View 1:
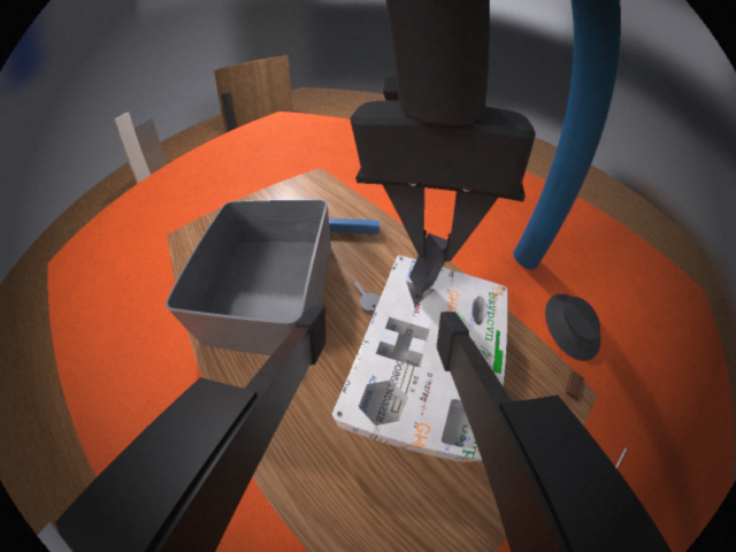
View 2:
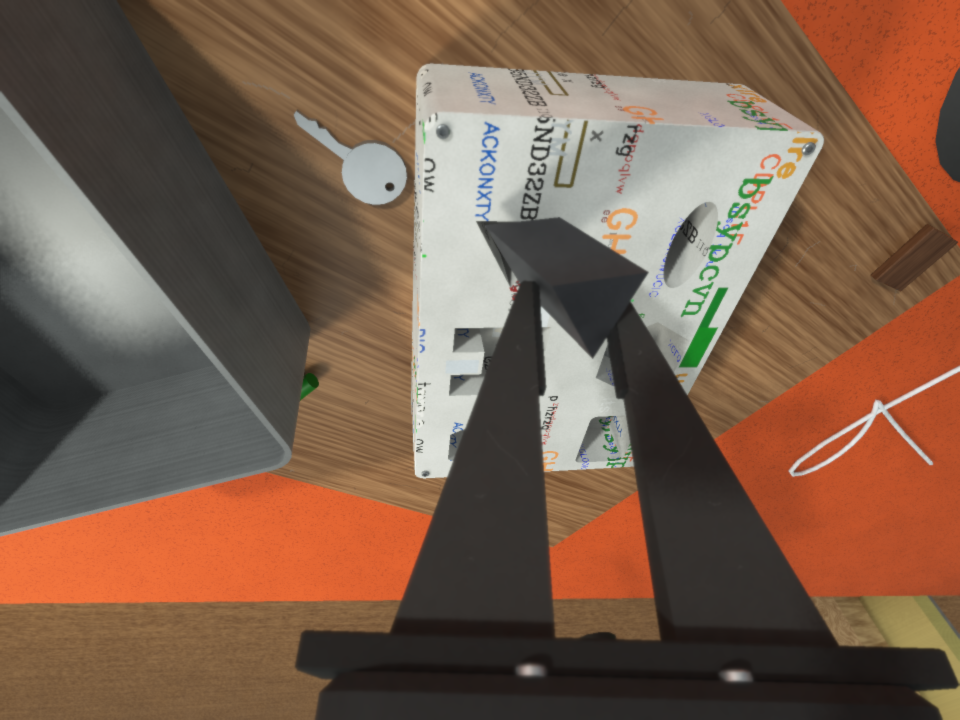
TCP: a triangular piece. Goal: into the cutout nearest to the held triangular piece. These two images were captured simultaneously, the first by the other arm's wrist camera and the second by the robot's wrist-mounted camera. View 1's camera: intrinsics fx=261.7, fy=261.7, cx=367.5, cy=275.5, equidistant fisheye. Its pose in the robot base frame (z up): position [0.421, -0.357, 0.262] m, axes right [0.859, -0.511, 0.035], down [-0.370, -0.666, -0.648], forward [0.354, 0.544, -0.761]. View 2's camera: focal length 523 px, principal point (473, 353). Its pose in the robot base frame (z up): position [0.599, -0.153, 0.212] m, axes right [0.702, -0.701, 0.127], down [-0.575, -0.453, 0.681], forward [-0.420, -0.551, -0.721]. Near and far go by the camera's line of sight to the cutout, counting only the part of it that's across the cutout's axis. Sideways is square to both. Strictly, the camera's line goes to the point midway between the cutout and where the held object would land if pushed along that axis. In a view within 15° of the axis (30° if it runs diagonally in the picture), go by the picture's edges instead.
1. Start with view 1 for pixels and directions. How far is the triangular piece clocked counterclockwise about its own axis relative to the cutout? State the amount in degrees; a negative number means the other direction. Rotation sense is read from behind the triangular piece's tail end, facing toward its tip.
3.7
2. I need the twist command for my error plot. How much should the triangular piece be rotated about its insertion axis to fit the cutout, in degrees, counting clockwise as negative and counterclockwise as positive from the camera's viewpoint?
-3.7°
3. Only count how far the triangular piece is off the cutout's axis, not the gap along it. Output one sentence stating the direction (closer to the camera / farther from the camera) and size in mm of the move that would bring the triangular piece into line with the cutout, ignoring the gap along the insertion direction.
Move it 4.2 mm closer to the camera.
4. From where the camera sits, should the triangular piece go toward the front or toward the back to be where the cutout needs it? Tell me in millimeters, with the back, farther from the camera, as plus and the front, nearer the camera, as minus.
-4.2 mm
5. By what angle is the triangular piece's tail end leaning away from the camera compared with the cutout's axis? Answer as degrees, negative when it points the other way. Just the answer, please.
14.0
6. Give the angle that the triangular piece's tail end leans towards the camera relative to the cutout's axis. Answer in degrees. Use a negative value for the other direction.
-14.0
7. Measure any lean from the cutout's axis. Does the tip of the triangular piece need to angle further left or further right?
Further right
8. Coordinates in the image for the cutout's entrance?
(418, 292)
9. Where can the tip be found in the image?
(420, 285)
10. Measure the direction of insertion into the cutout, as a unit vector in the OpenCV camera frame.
[-0.03, 0.65, 0.76]
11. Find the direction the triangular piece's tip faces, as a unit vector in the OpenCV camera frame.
[-0.25, 0.75, 0.61]
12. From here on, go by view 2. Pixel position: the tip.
(522, 243)
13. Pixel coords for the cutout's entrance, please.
(517, 245)
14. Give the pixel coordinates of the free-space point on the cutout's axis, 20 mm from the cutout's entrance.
(529, 277)
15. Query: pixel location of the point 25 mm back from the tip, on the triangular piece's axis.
(551, 268)
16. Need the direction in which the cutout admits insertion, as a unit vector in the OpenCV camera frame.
[-0.13, -0.68, 0.72]
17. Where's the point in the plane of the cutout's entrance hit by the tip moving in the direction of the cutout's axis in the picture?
(519, 235)
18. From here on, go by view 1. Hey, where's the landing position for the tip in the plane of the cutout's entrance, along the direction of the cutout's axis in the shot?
(419, 289)
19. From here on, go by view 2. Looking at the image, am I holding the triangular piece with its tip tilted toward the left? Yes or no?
Yes
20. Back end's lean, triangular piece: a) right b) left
a
